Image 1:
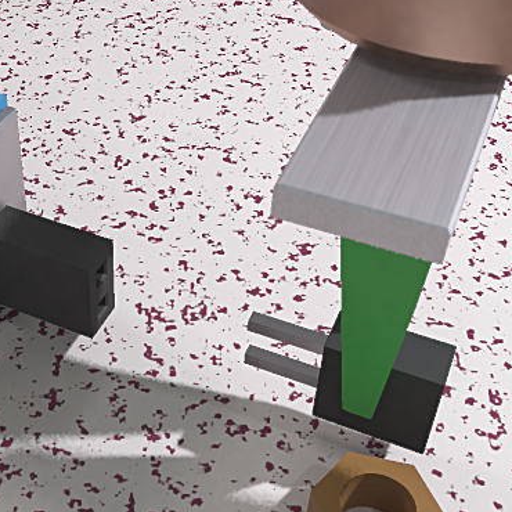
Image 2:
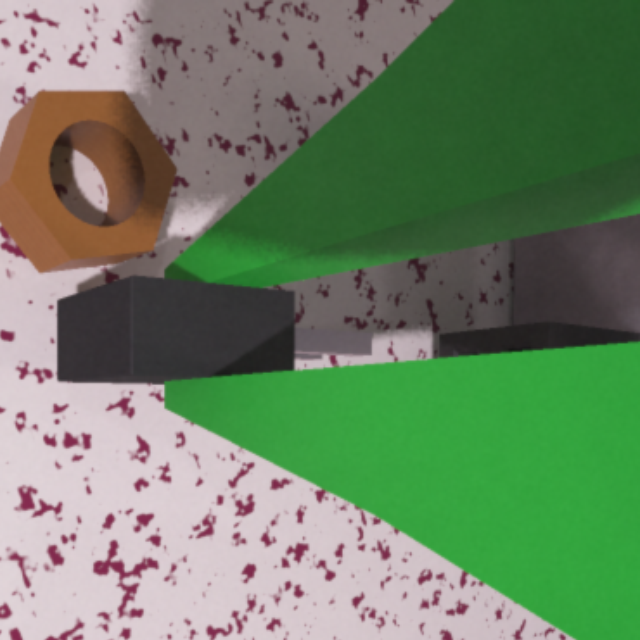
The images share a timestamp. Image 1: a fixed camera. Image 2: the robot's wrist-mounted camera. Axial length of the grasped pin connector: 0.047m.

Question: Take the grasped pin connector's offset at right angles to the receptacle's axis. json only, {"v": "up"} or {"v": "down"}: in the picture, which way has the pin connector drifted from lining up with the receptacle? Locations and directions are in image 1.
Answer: {"v": "up"}
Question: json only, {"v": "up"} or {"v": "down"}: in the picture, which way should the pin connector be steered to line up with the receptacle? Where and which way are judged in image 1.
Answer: {"v": "down"}
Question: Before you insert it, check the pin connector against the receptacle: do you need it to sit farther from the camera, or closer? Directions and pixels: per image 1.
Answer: Farther
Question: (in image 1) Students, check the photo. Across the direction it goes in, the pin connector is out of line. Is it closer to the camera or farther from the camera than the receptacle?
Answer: Closer
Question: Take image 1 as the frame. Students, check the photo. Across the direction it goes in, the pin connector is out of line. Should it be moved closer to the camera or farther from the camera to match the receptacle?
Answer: Farther
